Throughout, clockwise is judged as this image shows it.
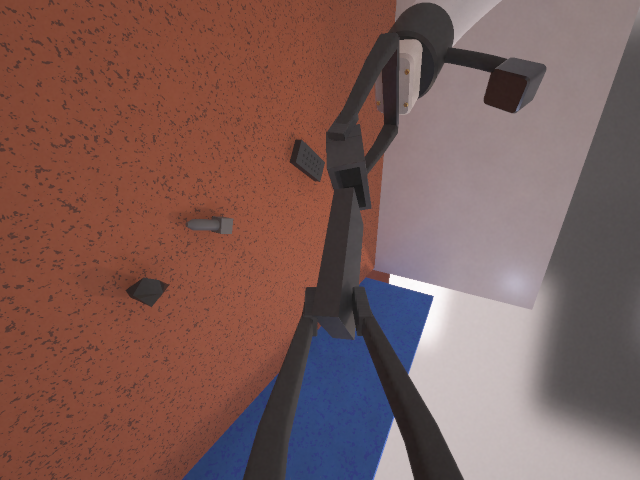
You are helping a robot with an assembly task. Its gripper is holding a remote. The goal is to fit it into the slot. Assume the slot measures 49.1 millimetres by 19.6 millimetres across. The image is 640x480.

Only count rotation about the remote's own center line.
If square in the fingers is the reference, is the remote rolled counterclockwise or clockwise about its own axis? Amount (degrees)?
17 deg counterclockwise
